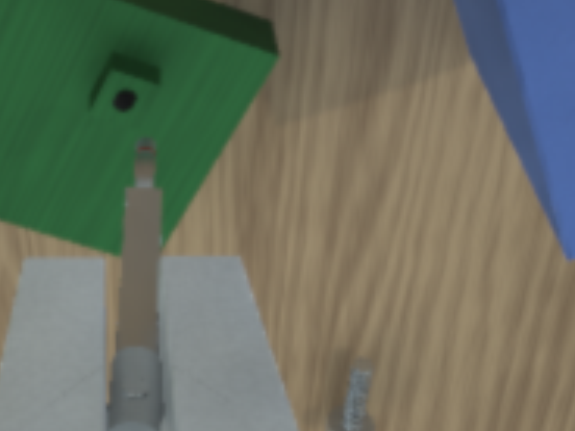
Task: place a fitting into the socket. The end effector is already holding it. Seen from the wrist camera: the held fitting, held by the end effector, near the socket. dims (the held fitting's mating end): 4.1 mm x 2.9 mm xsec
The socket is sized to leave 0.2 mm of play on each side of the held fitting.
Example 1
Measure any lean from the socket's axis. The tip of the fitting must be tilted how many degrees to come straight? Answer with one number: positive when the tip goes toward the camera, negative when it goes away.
+5°

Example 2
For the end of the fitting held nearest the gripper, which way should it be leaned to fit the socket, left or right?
right

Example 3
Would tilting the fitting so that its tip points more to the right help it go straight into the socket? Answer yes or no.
no

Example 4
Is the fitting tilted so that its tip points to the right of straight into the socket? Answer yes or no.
yes

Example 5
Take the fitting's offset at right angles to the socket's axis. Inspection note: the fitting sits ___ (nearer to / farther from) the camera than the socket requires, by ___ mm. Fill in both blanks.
Farther from, 2.7 mm

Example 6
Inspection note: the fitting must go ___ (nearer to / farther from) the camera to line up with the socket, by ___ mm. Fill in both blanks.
Nearer to, 2.7 mm

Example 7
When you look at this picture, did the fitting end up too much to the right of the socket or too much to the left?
right
